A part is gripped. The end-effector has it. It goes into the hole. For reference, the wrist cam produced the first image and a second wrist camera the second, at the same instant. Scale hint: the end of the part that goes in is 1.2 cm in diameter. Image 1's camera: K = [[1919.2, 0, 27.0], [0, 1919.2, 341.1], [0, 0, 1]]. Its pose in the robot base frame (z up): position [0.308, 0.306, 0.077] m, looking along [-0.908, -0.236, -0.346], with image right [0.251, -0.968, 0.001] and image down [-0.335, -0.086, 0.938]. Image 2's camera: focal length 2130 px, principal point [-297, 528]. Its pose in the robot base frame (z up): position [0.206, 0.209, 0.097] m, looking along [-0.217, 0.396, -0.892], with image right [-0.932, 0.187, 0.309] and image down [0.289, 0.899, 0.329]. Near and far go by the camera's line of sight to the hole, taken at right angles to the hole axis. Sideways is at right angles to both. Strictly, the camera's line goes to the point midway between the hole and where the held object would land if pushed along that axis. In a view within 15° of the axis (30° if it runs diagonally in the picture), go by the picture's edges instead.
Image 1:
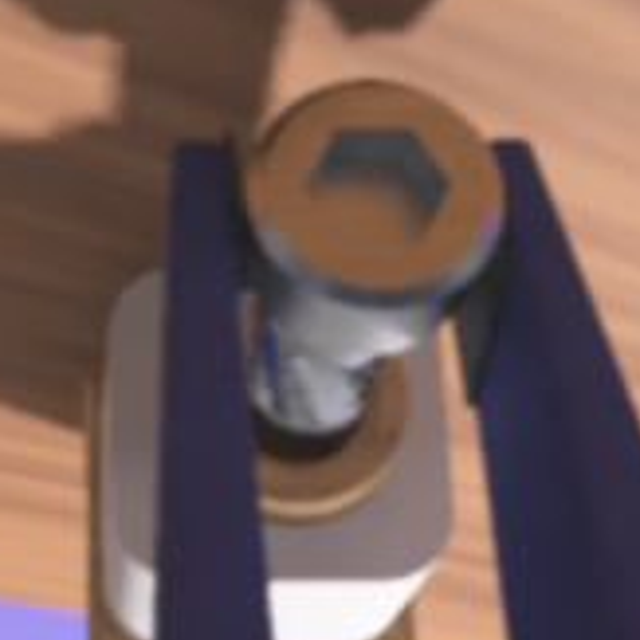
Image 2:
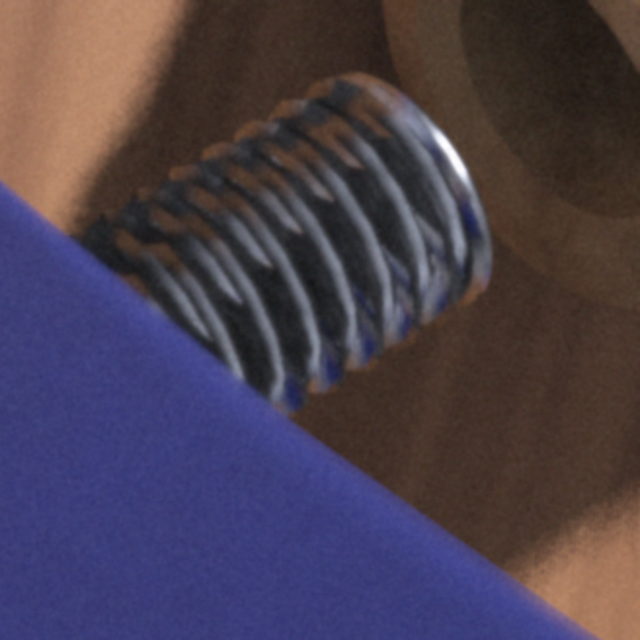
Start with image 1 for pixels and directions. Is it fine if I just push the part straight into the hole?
Yes. It's lined up and straight, so push it straight in.
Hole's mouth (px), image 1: [299, 396]
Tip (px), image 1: [307, 372]
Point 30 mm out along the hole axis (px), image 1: [344, 278]
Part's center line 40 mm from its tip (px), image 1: [375, 190]
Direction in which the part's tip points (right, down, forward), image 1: [0.01, 0.35, 0.94]
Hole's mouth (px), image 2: [535, 104]
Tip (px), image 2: [406, 186]
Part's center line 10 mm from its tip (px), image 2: [217, 302]
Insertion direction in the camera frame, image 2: [0.85, -0.52, 0.10]
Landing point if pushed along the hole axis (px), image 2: [536, 106]
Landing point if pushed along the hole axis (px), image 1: [298, 396]
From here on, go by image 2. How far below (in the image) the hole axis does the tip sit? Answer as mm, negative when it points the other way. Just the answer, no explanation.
0
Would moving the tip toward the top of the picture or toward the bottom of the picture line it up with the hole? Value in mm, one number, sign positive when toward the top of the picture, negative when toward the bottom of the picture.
0
